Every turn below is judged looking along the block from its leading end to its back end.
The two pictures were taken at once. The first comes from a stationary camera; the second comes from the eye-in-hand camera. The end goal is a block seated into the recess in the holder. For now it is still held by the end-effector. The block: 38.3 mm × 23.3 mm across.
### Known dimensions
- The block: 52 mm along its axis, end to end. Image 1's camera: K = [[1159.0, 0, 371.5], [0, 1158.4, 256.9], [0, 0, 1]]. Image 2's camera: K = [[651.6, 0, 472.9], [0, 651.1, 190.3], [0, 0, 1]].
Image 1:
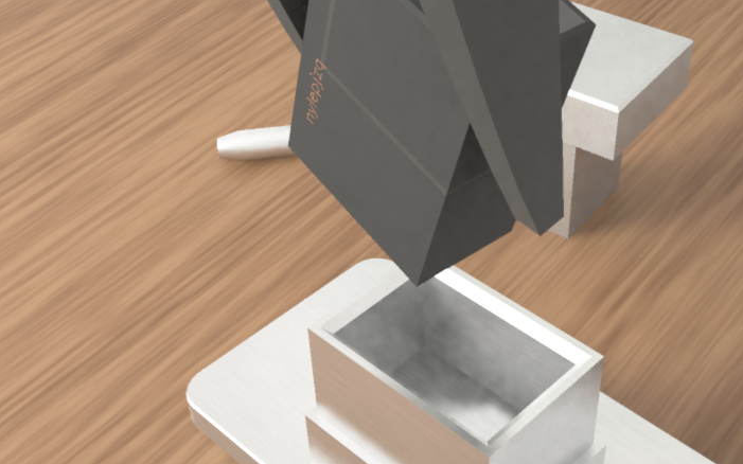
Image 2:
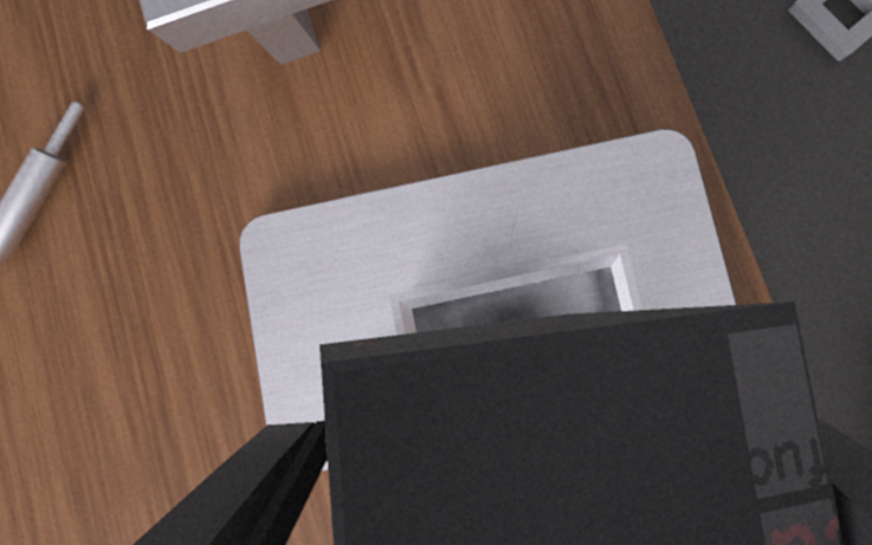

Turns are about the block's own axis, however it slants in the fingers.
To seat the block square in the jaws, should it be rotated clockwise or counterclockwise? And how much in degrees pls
counterclockwise, 3°
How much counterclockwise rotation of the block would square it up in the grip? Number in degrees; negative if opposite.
3
